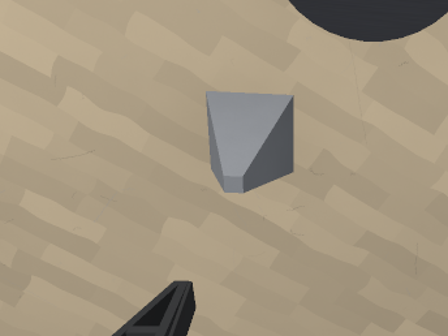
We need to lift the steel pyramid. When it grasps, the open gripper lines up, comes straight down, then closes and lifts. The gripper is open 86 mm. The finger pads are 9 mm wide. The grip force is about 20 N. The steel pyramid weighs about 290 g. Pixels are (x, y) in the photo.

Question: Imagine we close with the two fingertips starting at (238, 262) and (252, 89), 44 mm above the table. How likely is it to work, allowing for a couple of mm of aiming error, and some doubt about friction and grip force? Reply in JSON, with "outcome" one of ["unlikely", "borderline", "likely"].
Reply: {"outcome": "likely"}
